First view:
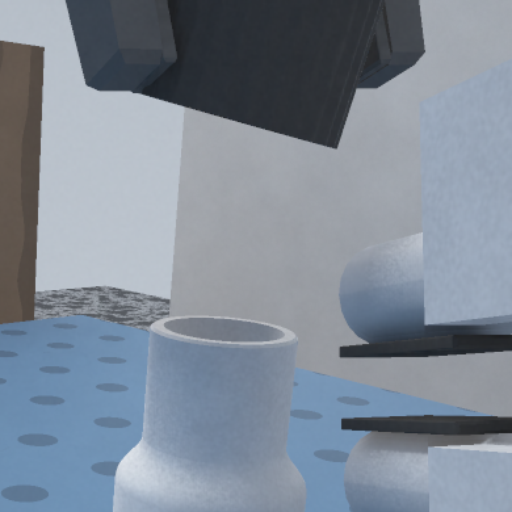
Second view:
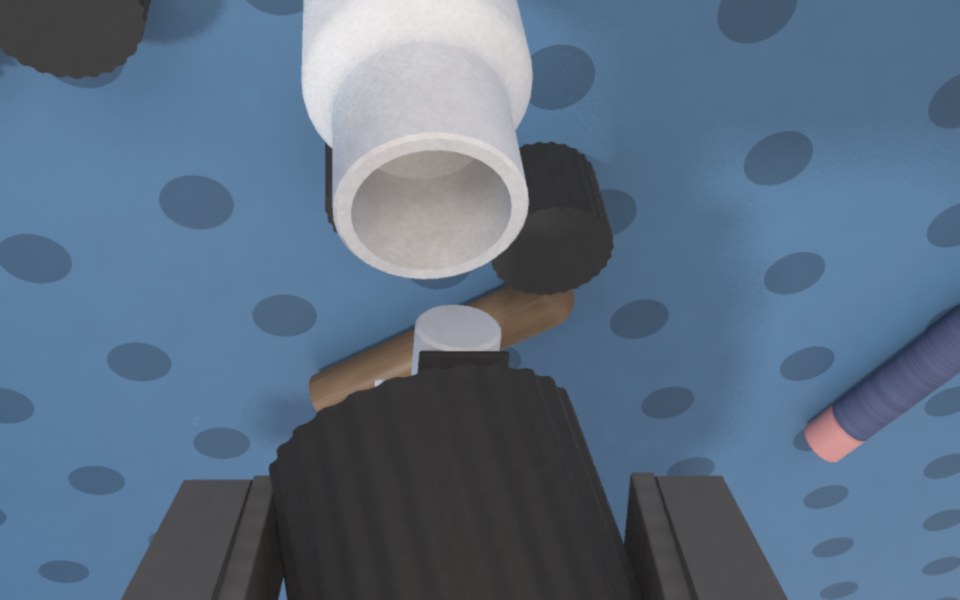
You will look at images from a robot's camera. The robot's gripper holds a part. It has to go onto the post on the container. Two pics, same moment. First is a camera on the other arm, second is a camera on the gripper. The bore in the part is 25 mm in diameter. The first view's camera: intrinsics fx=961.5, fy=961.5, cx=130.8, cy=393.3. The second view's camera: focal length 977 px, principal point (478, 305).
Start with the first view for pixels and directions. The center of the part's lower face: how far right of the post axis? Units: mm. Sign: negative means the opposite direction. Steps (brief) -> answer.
Leading end at (234, 120), post at (224, 329)
Gap along the axis ≈ 31.4 mm
Pushed straight on, it lands at (216, 333)
Its miss has a component of 7.5 px left
Scale that way ≈ 6.48 px/mm
Offset = 7.5 / 6.48 = 1.2 mm
=> -1.2
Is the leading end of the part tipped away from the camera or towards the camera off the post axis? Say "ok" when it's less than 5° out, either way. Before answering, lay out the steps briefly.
If it were straight, the part would be seen about 91° from end-on
It's seen about 90° from end-on
Its back end leans 91 - 90 = 1° towards the camera, so its leading end points away from the camera
=> ok
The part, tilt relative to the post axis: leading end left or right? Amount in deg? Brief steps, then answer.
Leading end at (234, 120)
10 mm back along its center line: (255, 49)
If it were straight, that would be at (241, 47)
The difference has a component of 14.3 px right
At about 7.08 px/mm, that's 14.3 / 7.08 = 2.0 mm
Its back end leans asin(2.0 / 10) = 12° that way, so its leading end points left
=> left, 12°
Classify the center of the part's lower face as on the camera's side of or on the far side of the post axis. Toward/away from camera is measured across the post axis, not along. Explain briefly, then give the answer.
The first view: leading end at (234, 120), post at (224, 329)
The second view: leading end at (424, 450), post at (431, 213)
Let g be the gap along the axis, d the offset away from the first view's camera, and s the offset to the right in the first view
s ≈ -1.2 mm
In the first view it looks 30.1 mm out along the axis: 0.98 g + 0.18 d = 30.1
In the second view it looks 23.0 mm out along the axis: 0.68 g - 0.6 d + 0.43 s = 23.0
Solving: g = 31.4 mm, d = -3.6 mm
=> camera's side
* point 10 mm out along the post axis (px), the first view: (229, 265)
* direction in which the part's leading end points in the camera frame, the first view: [-0.26, 0.92, 0.28]
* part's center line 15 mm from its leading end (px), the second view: (462, 596)
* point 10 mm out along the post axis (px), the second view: (438, 274)
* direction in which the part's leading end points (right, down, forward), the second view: [-0.26, -0.80, 0.55]
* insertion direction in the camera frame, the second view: [-0.10, -0.74, 0.67]
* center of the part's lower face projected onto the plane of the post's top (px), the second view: (407, 231)
